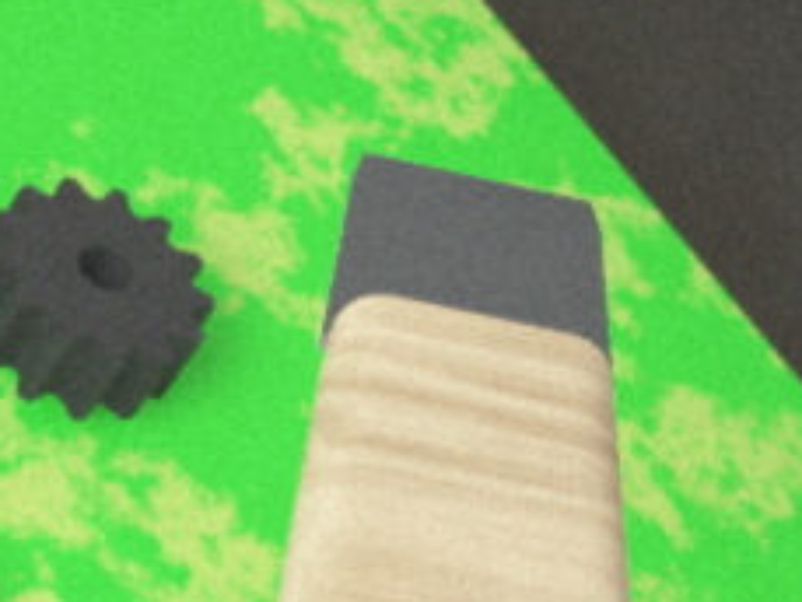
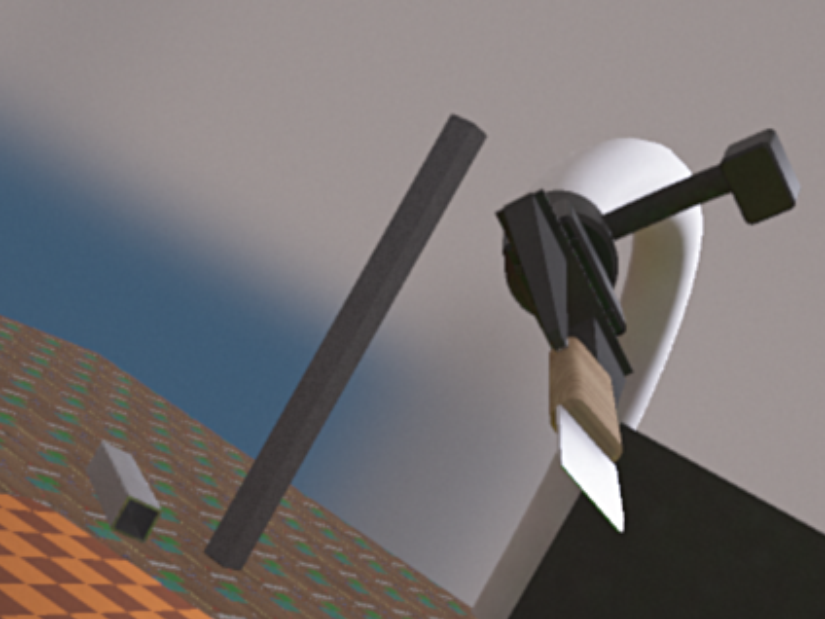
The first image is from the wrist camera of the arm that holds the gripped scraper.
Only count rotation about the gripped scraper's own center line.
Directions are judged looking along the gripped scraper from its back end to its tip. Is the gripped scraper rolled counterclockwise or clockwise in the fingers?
clockwise
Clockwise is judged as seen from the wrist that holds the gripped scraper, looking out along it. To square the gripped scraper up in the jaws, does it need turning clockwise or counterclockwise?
counterclockwise
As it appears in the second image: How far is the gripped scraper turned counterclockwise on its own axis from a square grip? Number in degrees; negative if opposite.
+13
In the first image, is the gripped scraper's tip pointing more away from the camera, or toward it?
away
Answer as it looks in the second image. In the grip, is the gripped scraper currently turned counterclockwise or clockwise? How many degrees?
counterclockwise, 13°
